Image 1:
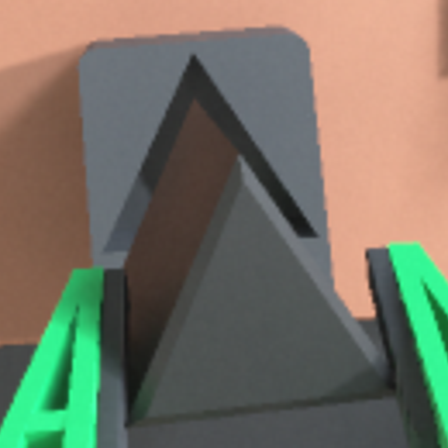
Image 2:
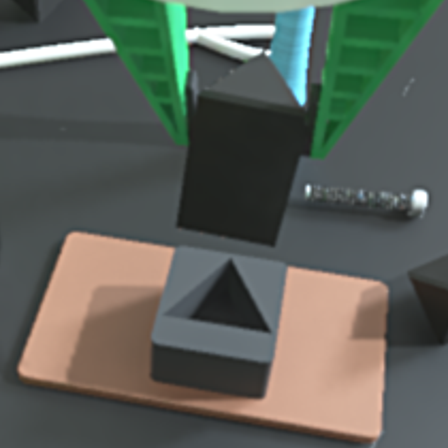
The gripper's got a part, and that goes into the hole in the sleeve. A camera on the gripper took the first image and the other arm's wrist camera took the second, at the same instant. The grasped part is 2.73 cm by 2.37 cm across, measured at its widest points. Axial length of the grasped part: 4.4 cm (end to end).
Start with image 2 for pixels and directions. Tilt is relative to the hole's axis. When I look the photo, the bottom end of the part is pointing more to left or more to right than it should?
left
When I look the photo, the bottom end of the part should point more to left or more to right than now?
right
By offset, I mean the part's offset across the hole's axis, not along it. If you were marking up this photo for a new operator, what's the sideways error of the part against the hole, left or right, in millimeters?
Left, 1 mm
